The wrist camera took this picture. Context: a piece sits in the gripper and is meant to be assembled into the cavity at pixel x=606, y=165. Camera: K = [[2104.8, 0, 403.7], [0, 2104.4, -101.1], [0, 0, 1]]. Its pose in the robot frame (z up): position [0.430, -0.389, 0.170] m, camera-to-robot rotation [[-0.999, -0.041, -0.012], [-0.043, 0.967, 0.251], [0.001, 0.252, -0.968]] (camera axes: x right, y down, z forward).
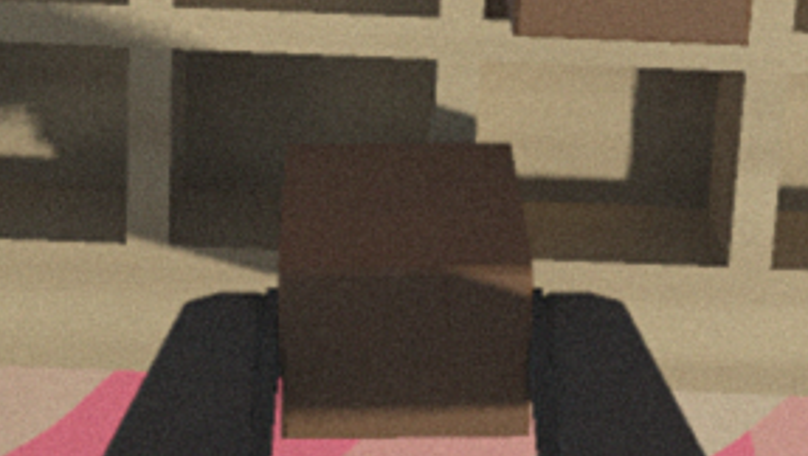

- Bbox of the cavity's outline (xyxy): [469, 60, 746, 267]
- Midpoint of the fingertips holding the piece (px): [404, 313]
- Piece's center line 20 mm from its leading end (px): [405, 350]
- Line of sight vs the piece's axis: 26°
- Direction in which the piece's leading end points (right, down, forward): [-0.02, -0.29, 0.96]
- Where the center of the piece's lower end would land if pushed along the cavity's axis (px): [399, 205]
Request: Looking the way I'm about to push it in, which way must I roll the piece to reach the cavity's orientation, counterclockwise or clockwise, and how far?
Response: Clockwise, 2°.
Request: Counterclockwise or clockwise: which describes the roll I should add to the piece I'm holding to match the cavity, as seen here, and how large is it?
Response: Clockwise, 2°.
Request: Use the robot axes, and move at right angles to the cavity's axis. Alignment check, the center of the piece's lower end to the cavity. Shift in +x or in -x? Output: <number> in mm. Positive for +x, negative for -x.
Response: -15.7
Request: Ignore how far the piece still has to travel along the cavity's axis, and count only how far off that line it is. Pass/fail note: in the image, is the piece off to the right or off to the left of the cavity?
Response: Off to the left
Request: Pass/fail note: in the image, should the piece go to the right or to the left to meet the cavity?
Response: To the right
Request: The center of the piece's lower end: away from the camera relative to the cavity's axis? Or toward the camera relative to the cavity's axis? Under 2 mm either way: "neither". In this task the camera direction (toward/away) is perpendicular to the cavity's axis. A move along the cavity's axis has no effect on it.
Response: neither
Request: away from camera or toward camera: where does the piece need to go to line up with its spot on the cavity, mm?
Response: toward camera, 1.3 mm
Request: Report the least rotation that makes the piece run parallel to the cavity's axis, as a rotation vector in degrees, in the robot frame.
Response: [2, 1, 0]
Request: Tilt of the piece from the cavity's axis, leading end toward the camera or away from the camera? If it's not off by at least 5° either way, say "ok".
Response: ok
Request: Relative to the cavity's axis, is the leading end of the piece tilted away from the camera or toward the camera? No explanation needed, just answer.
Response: Toward
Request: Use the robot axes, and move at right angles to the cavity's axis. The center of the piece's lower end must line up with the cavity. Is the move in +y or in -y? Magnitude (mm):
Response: -y, 3.9 mm
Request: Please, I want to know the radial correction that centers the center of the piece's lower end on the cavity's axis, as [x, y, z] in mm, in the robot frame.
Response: [-15.7, -3.9, 0.0]
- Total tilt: 3°
